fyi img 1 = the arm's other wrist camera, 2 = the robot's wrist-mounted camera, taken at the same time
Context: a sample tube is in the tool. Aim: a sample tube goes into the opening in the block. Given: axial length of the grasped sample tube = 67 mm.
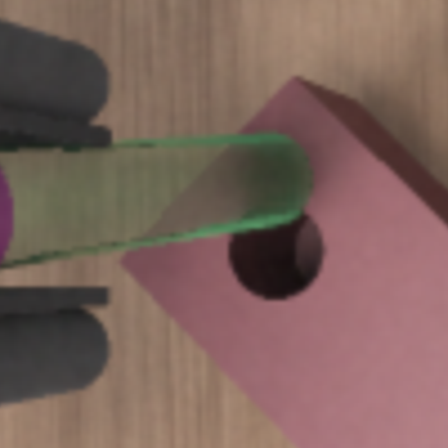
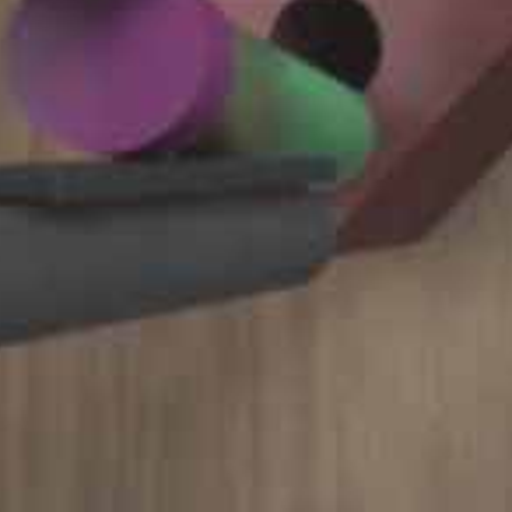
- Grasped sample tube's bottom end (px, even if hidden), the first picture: [274, 178]
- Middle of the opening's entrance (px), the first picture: [276, 251]
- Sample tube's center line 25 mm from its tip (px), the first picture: [163, 190]
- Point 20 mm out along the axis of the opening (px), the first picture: [224, 250]
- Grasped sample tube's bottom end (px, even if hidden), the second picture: [319, 135]
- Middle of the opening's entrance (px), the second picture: [325, 47]
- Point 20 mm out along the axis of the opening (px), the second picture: [235, 40]
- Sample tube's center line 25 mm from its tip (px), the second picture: [259, 111]
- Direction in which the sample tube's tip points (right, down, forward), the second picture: [0.02, 0.12, 0.99]
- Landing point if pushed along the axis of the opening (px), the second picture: [323, 135]
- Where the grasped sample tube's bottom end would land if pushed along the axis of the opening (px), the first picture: [277, 179]

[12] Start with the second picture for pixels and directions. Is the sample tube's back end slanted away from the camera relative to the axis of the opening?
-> No

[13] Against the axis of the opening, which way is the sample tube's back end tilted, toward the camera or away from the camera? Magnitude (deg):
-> Toward, 10.2 degrees

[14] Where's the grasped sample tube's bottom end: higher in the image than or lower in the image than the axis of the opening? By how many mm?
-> Lower, 8 mm

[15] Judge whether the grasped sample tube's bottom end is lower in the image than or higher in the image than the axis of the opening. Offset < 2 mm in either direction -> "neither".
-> Lower

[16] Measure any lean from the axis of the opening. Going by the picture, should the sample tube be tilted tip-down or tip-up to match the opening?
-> tip-up

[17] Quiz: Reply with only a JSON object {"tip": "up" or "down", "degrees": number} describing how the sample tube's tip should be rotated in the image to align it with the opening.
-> {"tip": "up", "degrees": 5.0}

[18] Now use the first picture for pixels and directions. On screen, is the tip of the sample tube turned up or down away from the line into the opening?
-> up

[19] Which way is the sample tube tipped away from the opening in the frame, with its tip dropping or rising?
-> rising
